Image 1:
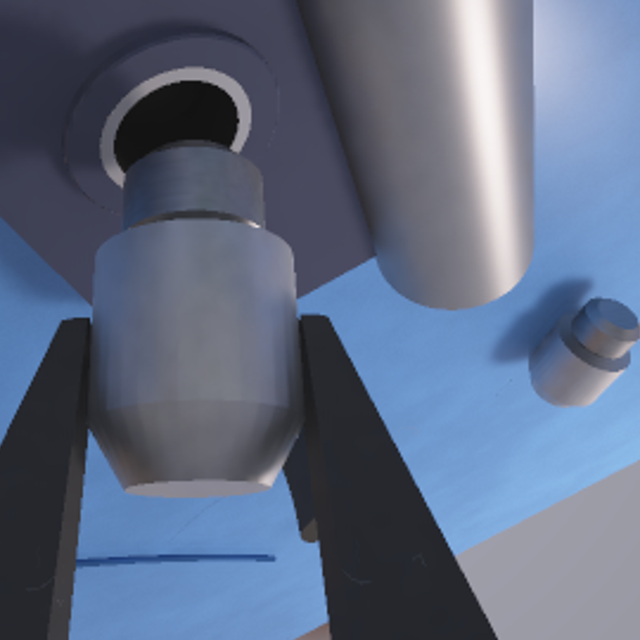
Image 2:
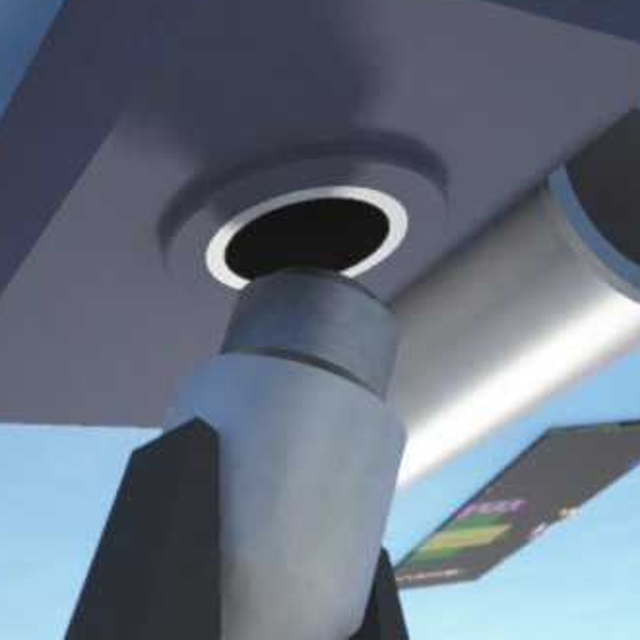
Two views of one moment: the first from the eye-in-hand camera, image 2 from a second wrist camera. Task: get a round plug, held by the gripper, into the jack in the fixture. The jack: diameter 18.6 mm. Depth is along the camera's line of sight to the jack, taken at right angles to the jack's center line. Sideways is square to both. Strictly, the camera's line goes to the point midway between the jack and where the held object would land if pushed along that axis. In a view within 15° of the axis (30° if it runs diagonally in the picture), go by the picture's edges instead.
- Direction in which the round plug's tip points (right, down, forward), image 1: [-0.02, -0.90, 0.44]
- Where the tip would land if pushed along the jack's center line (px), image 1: (174, 131)
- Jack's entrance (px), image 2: (306, 243)
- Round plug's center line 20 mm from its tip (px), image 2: (276, 467)
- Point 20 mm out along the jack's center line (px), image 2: (342, 411)
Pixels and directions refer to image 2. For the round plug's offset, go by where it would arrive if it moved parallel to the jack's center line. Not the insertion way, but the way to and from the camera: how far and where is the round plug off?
0.9 mm too close to the camera
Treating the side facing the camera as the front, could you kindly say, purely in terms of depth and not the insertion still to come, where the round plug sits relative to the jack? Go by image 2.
In front of it
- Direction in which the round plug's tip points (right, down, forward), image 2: [0.26, -0.91, 0.32]
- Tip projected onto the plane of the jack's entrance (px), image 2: (311, 238)
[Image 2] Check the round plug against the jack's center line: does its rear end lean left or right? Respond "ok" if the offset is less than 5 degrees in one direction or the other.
Left
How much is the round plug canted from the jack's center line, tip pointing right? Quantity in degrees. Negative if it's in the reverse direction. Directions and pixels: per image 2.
25
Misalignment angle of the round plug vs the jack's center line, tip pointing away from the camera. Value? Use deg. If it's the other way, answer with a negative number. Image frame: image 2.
8
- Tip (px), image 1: (192, 165)
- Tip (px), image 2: (324, 300)
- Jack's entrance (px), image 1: (177, 136)
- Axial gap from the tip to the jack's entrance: 7.5 mm
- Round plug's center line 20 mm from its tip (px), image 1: (194, 308)
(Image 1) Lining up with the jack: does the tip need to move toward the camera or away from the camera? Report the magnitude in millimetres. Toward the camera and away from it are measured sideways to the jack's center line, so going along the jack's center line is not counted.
1.0 mm away
